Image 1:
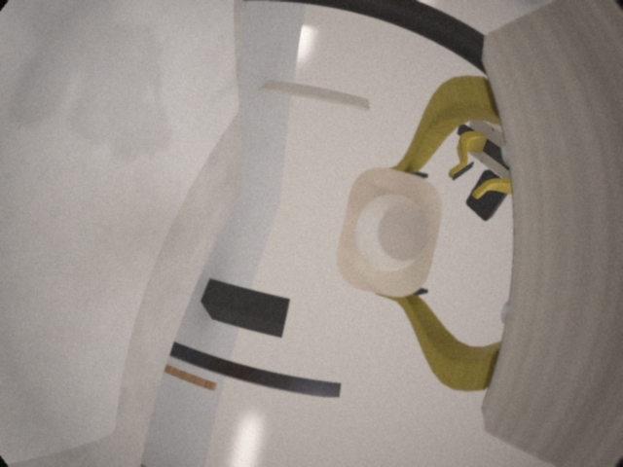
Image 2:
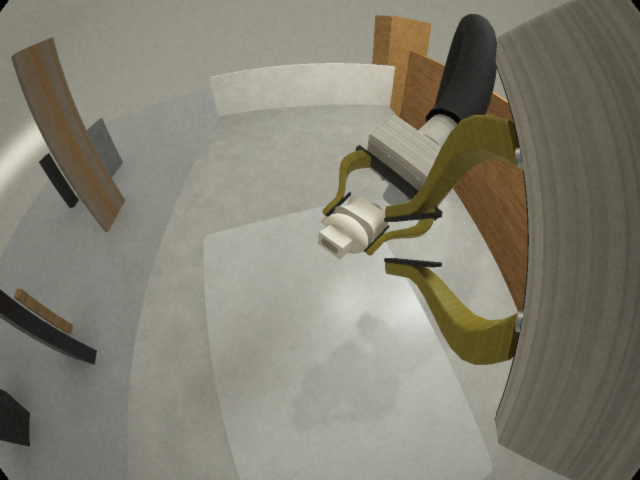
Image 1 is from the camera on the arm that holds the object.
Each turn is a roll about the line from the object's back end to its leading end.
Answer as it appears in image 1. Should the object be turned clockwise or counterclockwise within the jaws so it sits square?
Counterclockwise
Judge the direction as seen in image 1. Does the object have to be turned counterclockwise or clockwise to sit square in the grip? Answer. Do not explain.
Counterclockwise
